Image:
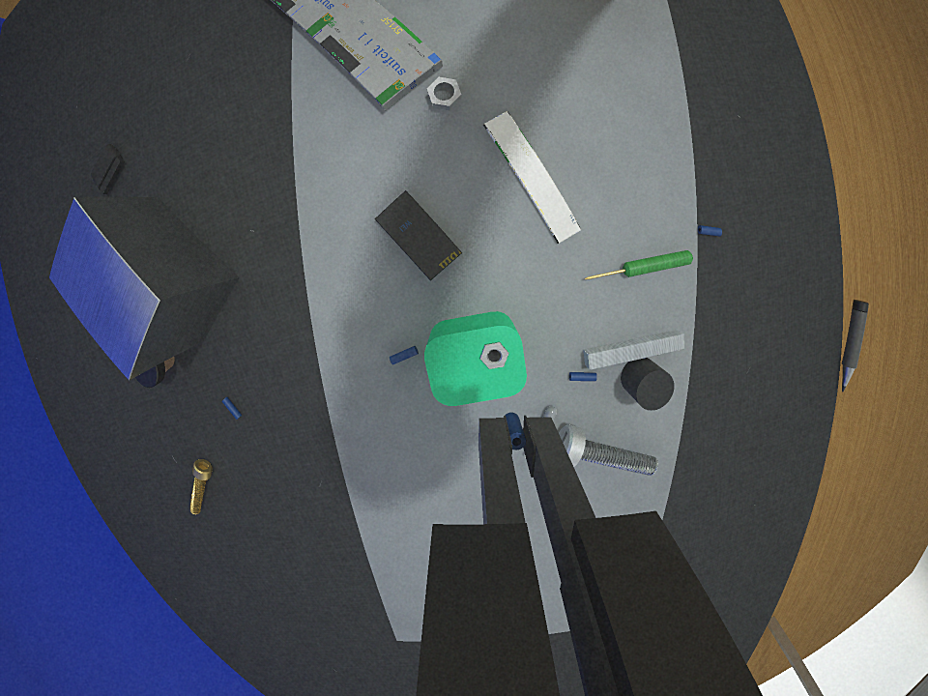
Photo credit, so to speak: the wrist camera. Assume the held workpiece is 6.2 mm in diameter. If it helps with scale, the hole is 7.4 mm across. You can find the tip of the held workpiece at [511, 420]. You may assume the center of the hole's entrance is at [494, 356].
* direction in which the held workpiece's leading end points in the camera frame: [0.02, -0.19, 0.98]
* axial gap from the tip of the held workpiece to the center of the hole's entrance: 85.9 mm
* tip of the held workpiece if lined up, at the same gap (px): [511, 427]
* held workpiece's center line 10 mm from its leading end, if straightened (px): [514, 433]
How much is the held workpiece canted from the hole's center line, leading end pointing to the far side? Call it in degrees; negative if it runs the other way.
6
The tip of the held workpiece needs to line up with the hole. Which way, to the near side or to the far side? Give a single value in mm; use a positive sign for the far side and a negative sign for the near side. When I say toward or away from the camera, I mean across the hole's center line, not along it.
3.0
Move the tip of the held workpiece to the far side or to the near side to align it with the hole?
far side
